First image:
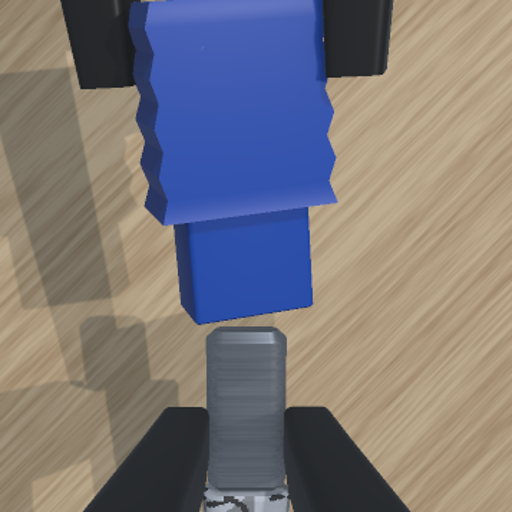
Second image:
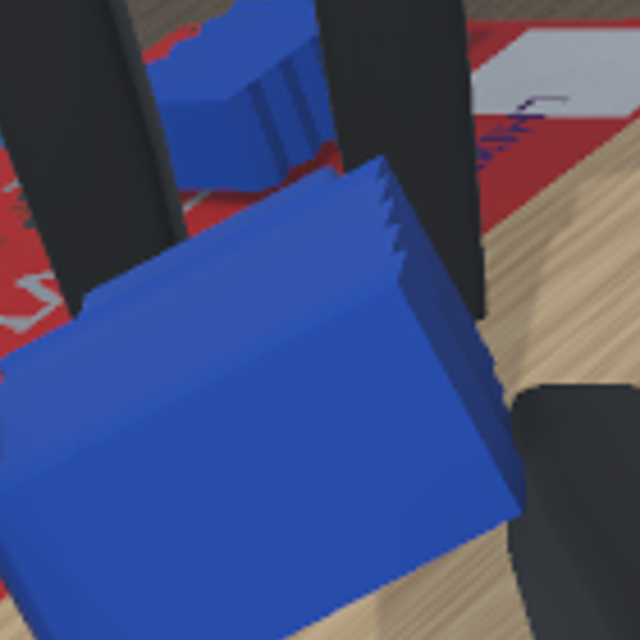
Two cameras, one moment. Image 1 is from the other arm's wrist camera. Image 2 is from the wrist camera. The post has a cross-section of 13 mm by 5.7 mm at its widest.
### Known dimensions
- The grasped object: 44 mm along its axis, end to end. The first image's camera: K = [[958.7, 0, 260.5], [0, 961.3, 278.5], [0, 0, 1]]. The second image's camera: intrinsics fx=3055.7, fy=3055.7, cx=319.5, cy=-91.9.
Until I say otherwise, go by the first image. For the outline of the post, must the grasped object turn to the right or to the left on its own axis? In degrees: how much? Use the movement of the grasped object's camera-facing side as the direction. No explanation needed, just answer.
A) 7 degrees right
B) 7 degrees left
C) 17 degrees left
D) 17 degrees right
C
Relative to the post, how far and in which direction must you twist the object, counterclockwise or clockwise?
Twist it 17° clockwise.
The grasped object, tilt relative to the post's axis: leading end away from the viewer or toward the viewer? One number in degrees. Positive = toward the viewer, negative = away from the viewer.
-1
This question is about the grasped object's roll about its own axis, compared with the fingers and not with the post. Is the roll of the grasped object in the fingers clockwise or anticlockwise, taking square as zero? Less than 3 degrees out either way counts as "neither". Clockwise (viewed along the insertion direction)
anticlockwise
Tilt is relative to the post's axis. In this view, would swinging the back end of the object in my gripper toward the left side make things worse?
Yes
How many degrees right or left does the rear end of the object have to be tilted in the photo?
4° right.
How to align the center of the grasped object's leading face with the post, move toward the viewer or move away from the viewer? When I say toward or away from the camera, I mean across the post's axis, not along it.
away
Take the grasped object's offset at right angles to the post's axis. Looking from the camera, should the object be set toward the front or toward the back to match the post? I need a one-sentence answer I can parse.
It should be set toward the back.
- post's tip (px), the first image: (246, 329)
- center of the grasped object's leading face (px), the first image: (246, 306)
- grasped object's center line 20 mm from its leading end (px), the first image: (236, 172)
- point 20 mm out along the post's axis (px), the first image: (246, 206)
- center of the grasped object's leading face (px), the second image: (246, 301)
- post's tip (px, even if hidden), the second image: (286, 432)
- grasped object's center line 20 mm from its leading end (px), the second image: (245, 384)
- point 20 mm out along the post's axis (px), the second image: (269, 536)
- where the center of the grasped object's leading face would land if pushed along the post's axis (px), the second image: (252, 272)
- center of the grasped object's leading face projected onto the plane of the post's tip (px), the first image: (246, 352)
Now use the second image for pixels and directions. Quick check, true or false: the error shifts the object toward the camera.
True
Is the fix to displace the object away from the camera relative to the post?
Yes
